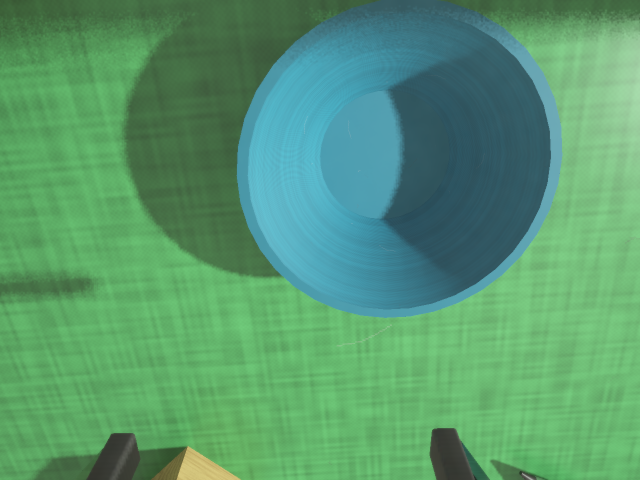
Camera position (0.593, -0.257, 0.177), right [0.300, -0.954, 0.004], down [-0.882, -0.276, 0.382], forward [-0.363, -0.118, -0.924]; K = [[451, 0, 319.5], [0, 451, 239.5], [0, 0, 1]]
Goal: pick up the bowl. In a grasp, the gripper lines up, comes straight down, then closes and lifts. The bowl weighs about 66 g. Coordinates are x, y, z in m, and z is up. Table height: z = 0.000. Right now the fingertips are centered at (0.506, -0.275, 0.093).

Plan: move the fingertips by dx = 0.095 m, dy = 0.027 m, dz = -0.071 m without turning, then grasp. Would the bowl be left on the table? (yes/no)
yes

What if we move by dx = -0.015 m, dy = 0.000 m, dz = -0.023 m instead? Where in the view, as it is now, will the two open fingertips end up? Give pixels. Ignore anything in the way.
(158, 421) and (393, 418)

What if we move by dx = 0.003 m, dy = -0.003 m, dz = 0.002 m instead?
(148, 448) and (447, 444)

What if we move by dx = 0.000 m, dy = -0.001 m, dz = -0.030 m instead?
(177, 368) and (410, 364)
